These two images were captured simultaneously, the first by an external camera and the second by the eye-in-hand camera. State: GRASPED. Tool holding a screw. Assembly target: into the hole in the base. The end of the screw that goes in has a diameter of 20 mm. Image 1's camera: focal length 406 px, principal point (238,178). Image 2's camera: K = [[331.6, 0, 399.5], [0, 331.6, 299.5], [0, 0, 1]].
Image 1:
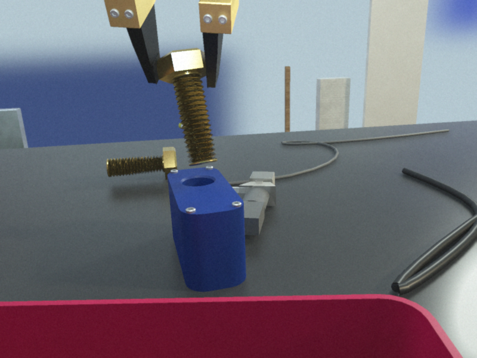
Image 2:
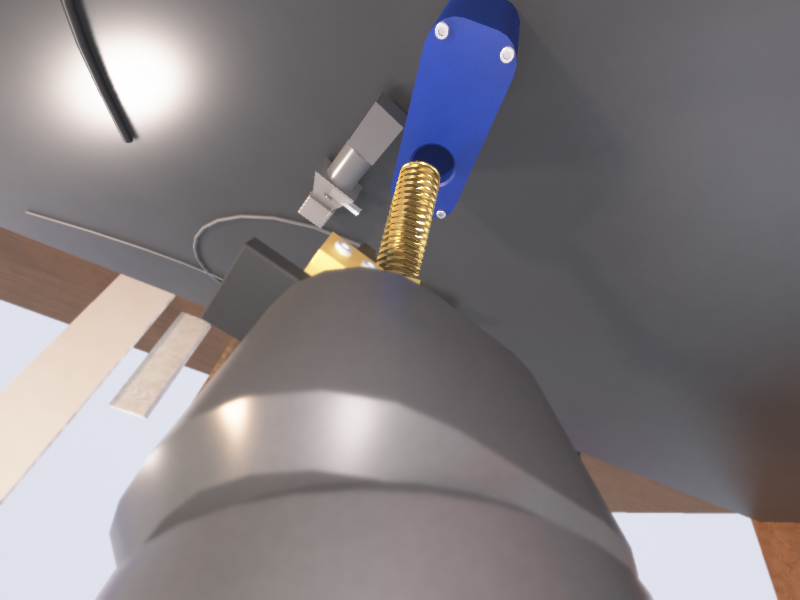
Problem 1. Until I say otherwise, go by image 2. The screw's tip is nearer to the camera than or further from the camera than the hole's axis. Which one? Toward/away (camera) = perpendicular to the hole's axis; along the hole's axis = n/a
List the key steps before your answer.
Image 2: tip at (420,174), hole at (432,166)
Image 1: tip at (203,163), hole at (198,180)
Let g be the gap along the axis, d the offset away from image 2's camera, and s the offset to the right in image 2
s ≈ -4.2 mm
In image 2 it looks 5.0 mm out along the axis: 0.52 g + 0.85 d + 0.02 s = 5.0
In image 1 it looks 10.8 mm out along the axis: 0.95 g + 0.3 d - 0.04 s = 10.8
Solving: g = 11.5 mm, d = -1.1 mm
=> nearer

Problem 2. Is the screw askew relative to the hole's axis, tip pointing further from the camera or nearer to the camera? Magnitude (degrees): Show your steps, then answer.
Tip at (420,174)
50 mm back along its center line: (397,269)
If it were straight, that would be at (394,245)
The difference has a component of 26.0 px further from the camera
At about 1.68 px/mm, that's 26.0 / 1.68 = 15.5 mm
Its rear end leans asin(15.5 / 50) = 18° that way, so its tip points nearer to the camera
=> 18 deg nearer

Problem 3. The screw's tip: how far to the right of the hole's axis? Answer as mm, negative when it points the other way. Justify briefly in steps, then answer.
Tip at (420,174), hole at (432,166)
Gap along the axis ≈ 11.5 mm
Pushed straight in, it lands at (425,161)
Its miss has a component of 8.5 px to the left
Scale that way ≈ 2.02 px/mm
Offset = 8.5 / 2.02 = 4.2 mm
=> -4.2
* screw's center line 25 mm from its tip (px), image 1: (196,126)
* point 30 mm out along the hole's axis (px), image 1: (195,136)
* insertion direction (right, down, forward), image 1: [0.03, 0.95, 0.31]
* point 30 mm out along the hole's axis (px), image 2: (420,202)
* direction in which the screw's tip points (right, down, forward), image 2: [0.22, -0.93, 0.30]
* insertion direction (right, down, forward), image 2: [0.24, -0.77, 0.59]
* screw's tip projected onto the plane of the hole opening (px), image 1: (204,180)
